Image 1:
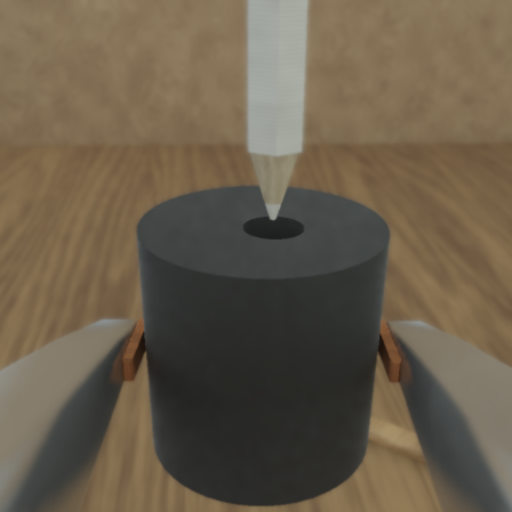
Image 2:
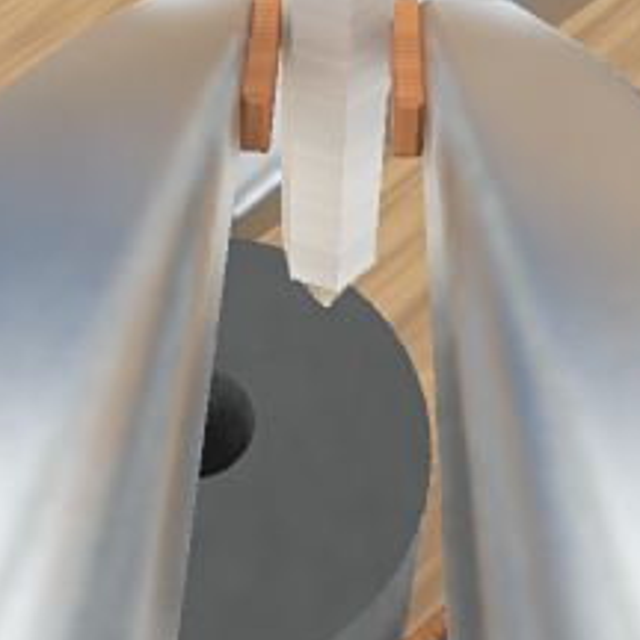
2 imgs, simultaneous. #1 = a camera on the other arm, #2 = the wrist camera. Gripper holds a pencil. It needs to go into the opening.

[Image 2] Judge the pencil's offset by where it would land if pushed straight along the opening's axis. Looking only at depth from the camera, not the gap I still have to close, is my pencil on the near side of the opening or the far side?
It's on the far side.
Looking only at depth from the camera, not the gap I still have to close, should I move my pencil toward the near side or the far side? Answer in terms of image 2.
Toward the near side.
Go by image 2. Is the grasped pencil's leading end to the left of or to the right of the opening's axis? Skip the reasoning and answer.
right
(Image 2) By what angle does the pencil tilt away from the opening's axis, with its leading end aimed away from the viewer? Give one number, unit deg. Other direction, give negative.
0
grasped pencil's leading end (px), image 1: (272, 218)
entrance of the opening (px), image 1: (273, 227)
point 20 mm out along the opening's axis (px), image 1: (276, 114)
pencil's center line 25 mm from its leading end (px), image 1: (276, 48)
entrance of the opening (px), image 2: (196, 422)
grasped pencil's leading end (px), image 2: (325, 303)
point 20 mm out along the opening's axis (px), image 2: (188, 332)
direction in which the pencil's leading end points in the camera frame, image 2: [-0.05, 0.61, 0.79]
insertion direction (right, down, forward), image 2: [-0.05, 0.61, 0.79]
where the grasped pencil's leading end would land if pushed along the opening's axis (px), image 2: (324, 336)
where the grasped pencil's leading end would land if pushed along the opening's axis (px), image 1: (272, 262)
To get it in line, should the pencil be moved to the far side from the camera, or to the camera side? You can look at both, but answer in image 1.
To the far side from the camera, 15.4 mm.
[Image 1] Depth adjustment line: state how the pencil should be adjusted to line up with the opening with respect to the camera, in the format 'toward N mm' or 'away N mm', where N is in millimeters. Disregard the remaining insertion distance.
away 15.4 mm
